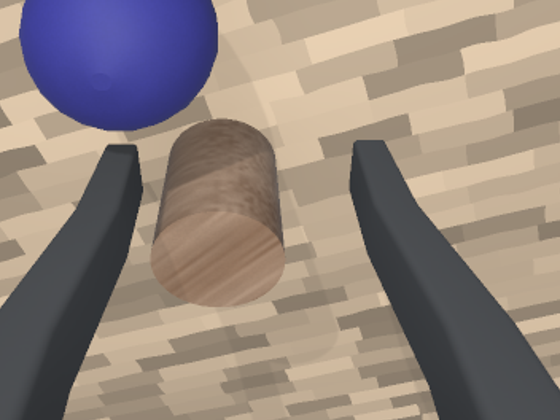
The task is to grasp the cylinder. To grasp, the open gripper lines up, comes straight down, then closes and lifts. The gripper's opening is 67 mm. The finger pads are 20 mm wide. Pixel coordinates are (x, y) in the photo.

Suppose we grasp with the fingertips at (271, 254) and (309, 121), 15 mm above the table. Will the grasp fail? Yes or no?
Yes
